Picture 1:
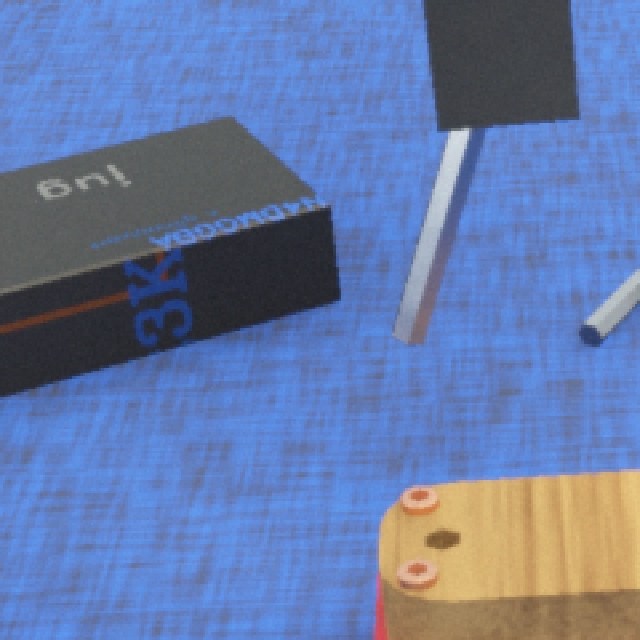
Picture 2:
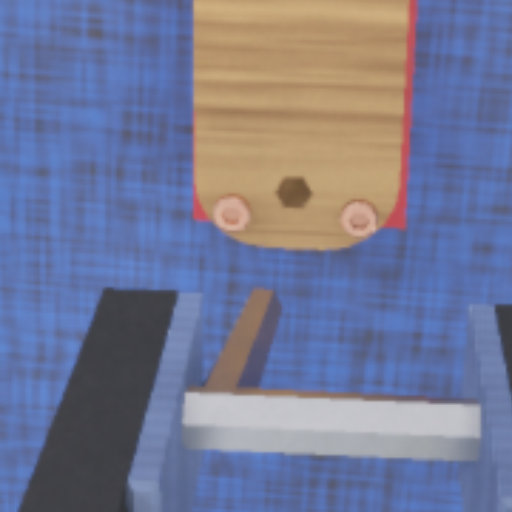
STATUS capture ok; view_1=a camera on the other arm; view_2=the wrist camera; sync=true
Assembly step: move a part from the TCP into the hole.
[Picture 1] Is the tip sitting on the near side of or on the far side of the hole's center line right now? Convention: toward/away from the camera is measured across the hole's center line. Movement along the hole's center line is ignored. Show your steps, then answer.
Picture 1: tip at (407, 337), hole at (442, 538)
Picture 2: tip at (263, 306), hole at (293, 193)
Let g be the gap along the axis, d the offset away from picture 1's camera, and s the offset to the right in picture 1
s ≈ -1.9 mm
In picture 1 it looks 26.4 mm out along the axis: 0.84 g + 0.55 d = 26.4
In picture 2 it looks -1.7 mm across the axis (right is positive): -0.98 d - 0.17 s = -1.7
Solving: g = 30.1 mm, d = 2.1 mm
Answer: Far side
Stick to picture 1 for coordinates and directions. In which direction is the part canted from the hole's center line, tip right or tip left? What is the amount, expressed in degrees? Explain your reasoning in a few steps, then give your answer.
Tip at (407, 337)
20 mm back along its center line: (446, 201)
If it were straight, that would be at (392, 196)
The difference has a component of 53.2 px right
At about 8.02 px/mm, that's 53.2 / 8.02 = 6.6 mm
Its back end leans asin(6.6 / 20) = 19° that way, so its tip points left
Answer: 19° left
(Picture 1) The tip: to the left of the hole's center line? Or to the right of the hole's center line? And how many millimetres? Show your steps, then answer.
Tip at (407, 337), hole at (442, 538)
Gap along the axis ≈ 30.3 mm
Pushed straight in, it lands at (427, 531)
Its miss has a component of 13.8 px left
Scale that way ≈ 7.35 px/mm
Offset = 13.8 / 7.35 = 1.9 mm
Answer: 1.9 mm left
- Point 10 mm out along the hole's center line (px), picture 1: (436, 476)
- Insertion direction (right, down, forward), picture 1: [0.05, 0.83, 0.55]
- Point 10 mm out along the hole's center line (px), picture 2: (289, 222)
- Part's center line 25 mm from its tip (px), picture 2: (248, 343)
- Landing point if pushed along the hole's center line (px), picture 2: (280, 205)
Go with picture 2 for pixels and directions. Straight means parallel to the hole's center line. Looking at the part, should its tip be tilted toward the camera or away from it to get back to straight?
toward
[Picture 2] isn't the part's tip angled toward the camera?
no
